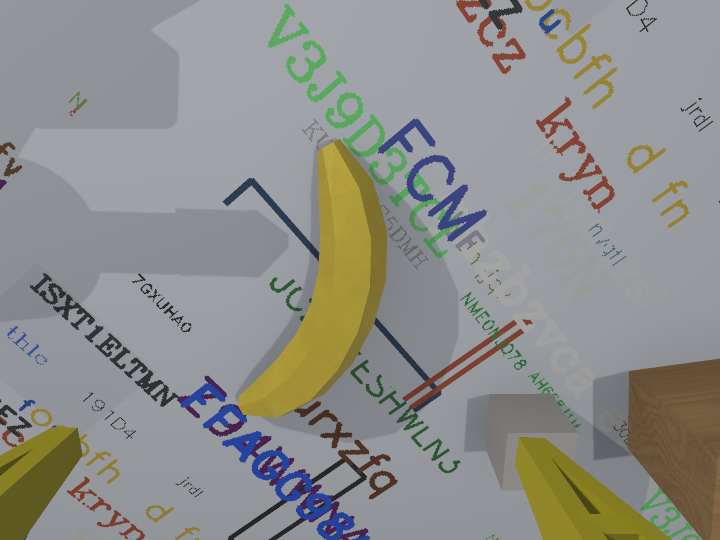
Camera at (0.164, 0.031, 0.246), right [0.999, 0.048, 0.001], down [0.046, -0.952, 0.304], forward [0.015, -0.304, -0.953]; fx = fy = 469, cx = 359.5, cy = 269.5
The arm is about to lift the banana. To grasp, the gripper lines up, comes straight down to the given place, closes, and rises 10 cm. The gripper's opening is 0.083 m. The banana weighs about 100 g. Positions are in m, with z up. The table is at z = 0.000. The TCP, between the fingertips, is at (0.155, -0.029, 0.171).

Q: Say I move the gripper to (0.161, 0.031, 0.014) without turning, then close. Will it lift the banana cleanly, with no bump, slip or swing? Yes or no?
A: No

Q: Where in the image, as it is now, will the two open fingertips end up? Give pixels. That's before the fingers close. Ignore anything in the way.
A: (264, 116) and (441, 120)
